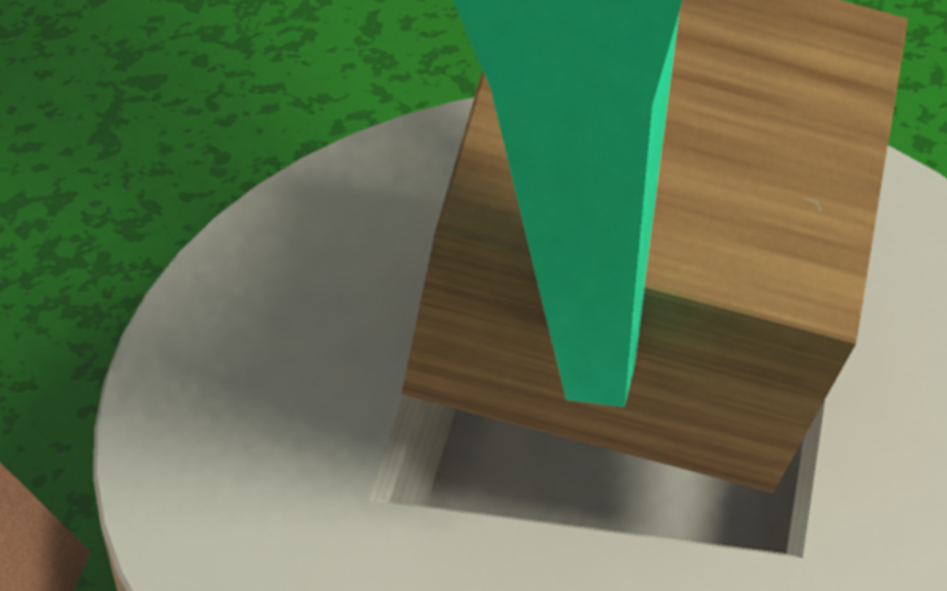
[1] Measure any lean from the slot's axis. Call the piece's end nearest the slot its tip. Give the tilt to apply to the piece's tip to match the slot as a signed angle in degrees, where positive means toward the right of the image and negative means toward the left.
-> +11°
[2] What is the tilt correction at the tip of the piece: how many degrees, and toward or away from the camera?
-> 15° toward the camera
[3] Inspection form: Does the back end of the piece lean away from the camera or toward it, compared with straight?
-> The back end leans 15° toward the camera.
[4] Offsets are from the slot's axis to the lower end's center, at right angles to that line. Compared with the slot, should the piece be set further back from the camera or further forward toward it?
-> Further forward
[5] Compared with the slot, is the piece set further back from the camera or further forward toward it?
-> Further back
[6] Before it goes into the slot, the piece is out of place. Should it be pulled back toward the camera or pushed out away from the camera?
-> Pulled back
